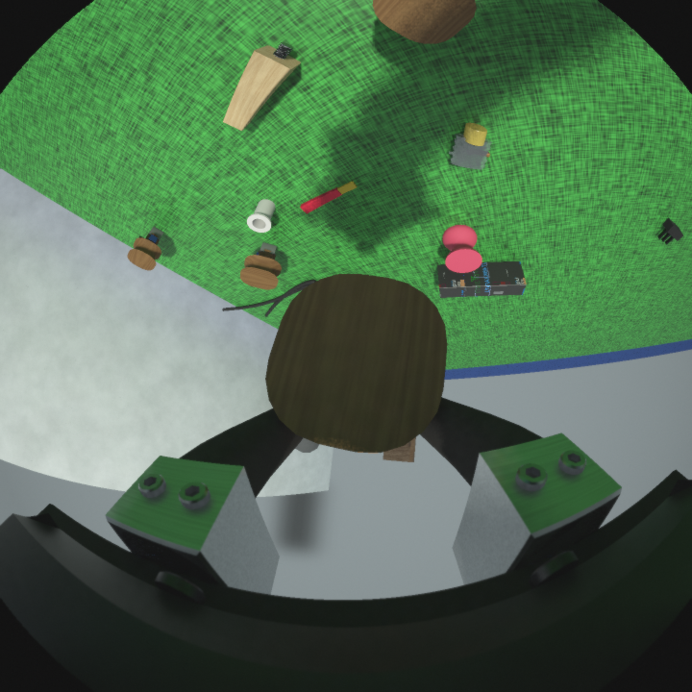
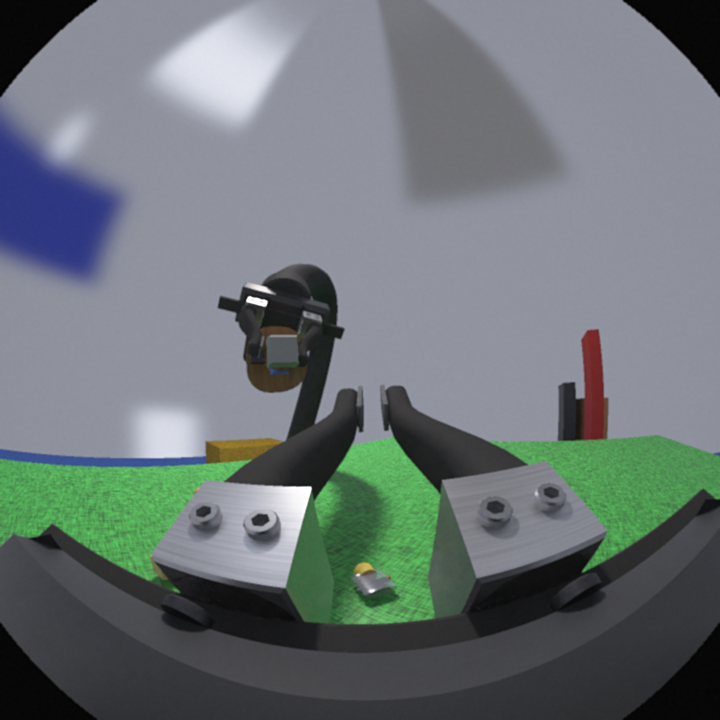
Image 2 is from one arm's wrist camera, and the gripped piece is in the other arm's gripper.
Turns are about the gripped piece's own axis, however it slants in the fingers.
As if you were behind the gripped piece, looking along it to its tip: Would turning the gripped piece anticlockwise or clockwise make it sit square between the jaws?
Anticlockwise
